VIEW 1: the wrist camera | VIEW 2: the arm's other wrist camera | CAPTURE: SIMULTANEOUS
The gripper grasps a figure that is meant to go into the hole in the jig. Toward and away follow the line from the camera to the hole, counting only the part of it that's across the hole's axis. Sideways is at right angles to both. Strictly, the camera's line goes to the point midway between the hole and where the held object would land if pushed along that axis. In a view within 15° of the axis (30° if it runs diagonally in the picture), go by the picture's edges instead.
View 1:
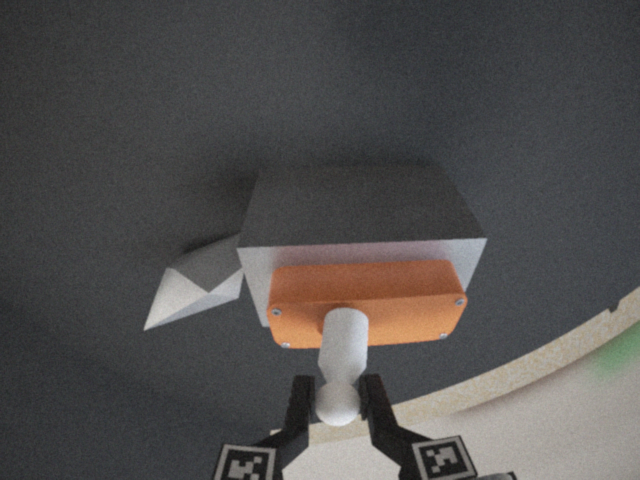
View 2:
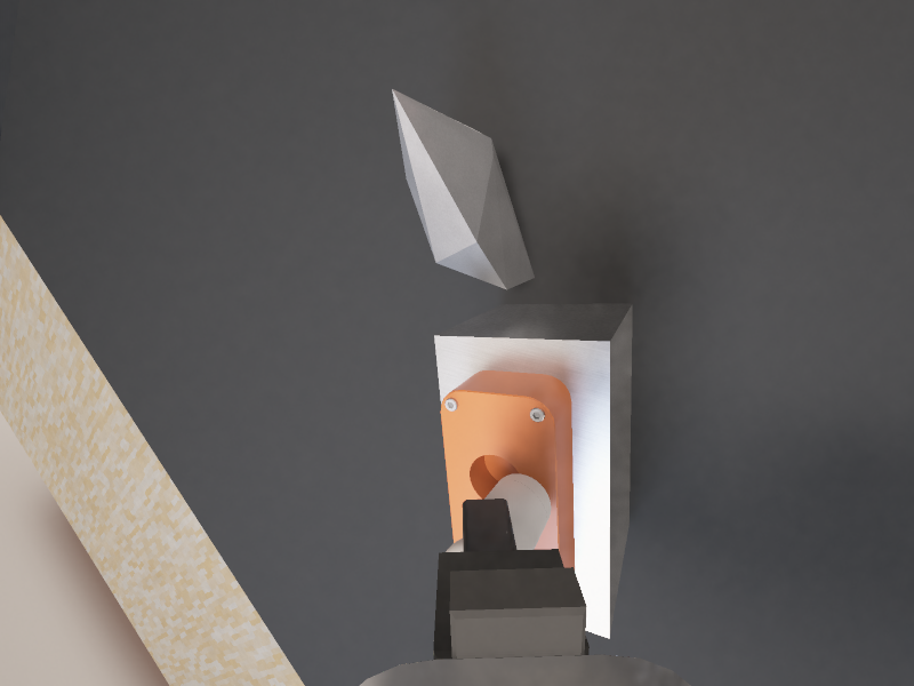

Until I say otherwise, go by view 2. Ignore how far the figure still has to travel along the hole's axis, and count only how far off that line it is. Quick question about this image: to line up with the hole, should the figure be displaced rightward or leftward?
It should be displaced leftward.

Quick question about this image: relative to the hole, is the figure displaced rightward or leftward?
It's displaced rightward.

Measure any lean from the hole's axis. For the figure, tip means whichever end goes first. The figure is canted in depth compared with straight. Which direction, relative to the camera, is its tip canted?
Away from the camera

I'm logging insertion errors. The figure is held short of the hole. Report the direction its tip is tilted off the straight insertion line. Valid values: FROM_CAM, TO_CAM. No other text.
FROM_CAM

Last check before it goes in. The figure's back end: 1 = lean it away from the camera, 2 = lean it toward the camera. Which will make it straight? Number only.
1
